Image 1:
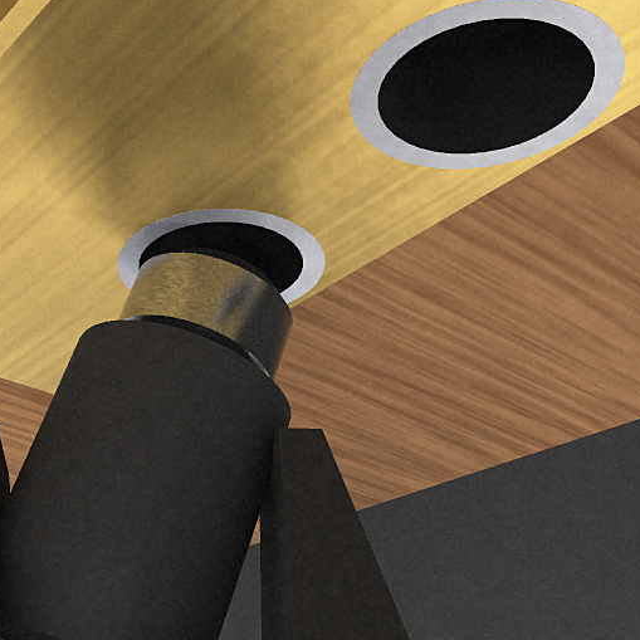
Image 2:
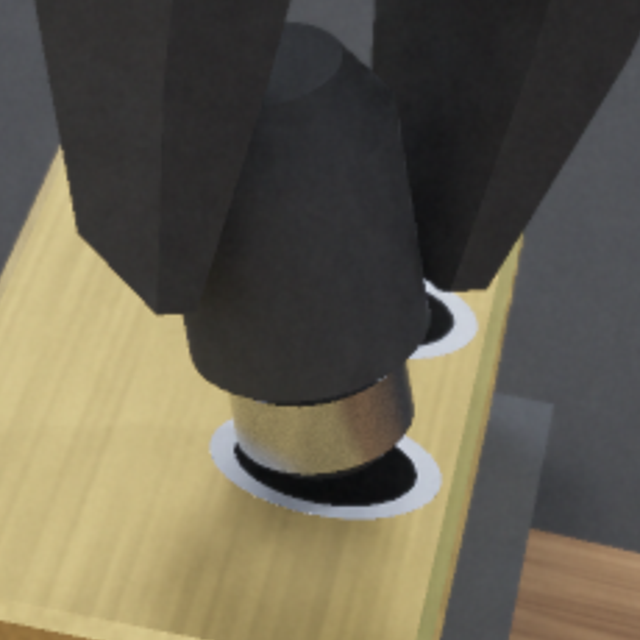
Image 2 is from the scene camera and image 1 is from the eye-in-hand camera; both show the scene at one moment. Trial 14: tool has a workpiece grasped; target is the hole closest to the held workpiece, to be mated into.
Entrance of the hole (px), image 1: (220, 266)
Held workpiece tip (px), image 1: (221, 282)
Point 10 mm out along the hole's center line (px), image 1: (221, 342)
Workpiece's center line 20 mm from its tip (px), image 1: (163, 431)
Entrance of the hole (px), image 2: (325, 462)
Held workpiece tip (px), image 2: (328, 441)
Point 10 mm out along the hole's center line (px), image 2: (340, 376)
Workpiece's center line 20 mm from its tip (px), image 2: (300, 282)
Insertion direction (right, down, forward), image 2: [-0.12, 0.89, 0.44]
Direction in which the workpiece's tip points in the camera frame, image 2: [0.19, 0.82, 0.54]
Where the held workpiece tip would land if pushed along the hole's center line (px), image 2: (325, 461)
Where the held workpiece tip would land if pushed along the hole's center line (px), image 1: (221, 265)
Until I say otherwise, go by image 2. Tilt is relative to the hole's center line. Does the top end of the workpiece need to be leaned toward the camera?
No
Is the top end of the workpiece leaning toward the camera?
Yes
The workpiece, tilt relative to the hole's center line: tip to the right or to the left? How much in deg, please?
16° right
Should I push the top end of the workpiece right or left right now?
Right
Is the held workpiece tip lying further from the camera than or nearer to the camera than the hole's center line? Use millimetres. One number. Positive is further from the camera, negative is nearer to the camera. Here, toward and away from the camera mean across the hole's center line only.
+0.2
